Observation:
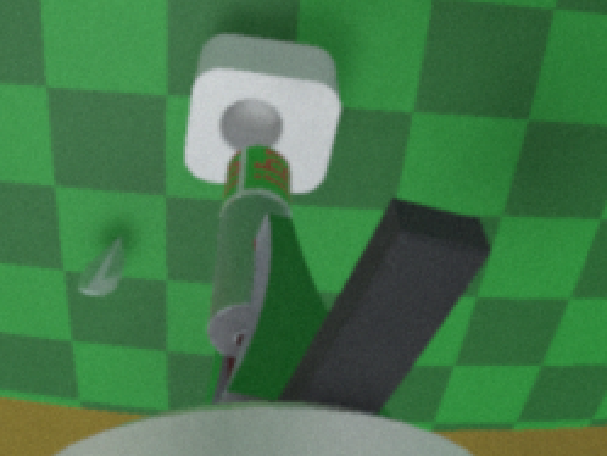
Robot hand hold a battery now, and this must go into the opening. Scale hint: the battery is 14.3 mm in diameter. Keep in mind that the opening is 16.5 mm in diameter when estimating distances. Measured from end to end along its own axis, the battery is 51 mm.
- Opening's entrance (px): (251, 127)
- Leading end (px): (258, 171)
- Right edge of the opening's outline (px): (282, 129)
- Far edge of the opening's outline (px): (250, 153)
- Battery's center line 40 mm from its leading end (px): (251, 295)
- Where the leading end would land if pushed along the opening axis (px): (262, 101)
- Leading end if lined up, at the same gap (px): (246, 199)
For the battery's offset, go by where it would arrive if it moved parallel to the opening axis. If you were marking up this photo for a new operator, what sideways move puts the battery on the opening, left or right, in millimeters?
Left, 2 mm
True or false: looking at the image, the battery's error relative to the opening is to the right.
True
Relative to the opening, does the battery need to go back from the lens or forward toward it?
Back from the lens, 8 mm.
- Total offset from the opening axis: 8 mm
